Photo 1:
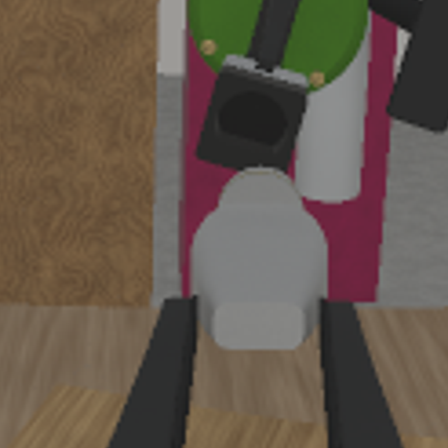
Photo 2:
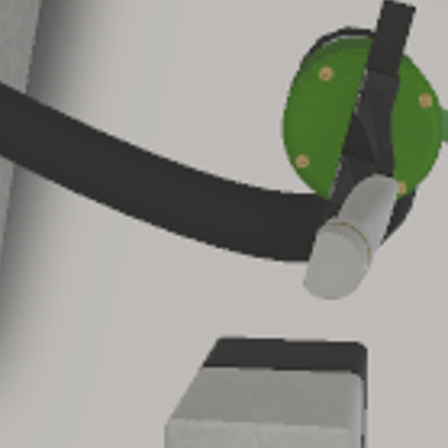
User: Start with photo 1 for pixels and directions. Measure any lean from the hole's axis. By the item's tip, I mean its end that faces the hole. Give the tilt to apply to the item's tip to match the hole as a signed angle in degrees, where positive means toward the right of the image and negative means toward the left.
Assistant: +2°
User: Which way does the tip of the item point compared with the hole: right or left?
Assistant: Left
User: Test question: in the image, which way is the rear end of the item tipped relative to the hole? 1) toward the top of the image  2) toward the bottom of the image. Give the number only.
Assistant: 1
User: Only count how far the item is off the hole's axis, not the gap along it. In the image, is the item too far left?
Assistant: No
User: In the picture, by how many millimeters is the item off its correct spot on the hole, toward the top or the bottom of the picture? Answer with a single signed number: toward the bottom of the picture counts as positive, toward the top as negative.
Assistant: +1.6 mm
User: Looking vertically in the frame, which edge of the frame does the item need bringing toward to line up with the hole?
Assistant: The top edge
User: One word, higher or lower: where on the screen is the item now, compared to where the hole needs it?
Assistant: lower
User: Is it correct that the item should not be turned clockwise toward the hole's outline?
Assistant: No
